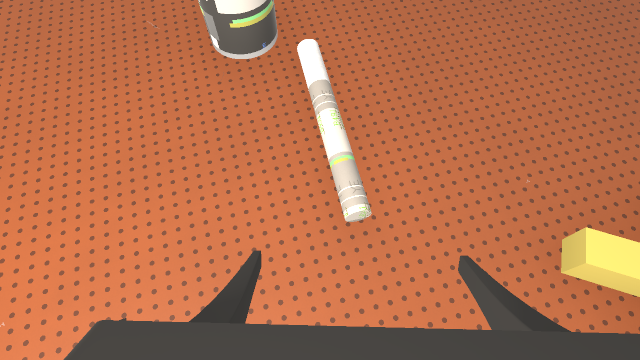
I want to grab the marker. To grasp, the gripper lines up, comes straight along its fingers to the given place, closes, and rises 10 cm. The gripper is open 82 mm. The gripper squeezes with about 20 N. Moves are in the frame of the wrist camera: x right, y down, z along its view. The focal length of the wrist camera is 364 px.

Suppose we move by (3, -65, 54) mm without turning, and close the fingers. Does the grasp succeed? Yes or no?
No

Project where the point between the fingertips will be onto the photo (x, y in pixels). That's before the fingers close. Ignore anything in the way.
(355, 124)

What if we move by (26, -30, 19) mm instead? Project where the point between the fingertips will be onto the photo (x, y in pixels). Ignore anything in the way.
(410, 188)

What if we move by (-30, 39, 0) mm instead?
(288, 353)

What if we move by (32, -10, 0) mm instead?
(435, 237)

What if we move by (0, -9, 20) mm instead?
(355, 231)

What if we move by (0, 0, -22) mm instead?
(366, 273)

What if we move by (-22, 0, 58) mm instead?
(310, 238)

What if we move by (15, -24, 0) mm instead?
(395, 203)
